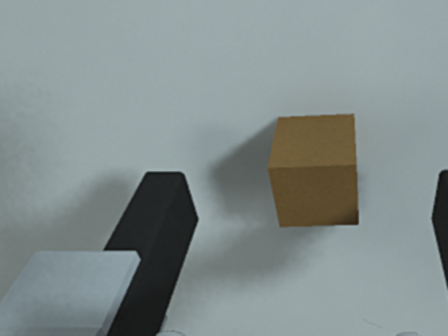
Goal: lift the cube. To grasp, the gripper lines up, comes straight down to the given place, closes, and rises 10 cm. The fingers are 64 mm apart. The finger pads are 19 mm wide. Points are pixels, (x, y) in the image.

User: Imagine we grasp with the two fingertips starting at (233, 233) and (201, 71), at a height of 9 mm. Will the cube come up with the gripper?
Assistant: No.
